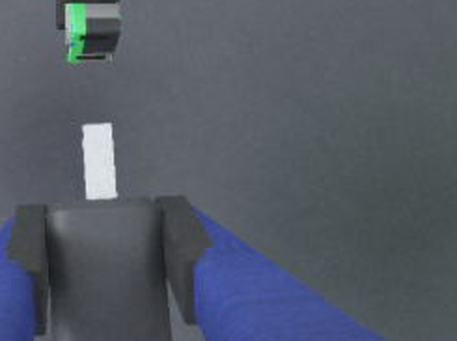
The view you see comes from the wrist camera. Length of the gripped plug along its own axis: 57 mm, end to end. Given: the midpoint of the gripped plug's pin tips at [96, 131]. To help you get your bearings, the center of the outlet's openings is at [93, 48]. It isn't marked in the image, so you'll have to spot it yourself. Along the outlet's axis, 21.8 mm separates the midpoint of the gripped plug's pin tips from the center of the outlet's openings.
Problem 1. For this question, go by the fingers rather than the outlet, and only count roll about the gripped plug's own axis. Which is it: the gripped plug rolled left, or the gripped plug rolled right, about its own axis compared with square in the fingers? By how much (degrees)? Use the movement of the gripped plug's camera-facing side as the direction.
0°
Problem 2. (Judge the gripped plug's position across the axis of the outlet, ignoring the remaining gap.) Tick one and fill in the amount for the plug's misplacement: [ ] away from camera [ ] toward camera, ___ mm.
Toward camera, 2.2 mm
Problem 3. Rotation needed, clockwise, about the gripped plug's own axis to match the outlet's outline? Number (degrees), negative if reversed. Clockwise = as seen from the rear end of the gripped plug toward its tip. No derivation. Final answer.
5
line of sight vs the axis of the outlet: 68°
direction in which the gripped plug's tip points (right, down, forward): [-0.07, -0.97, 0.24]
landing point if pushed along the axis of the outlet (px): [90, 44]
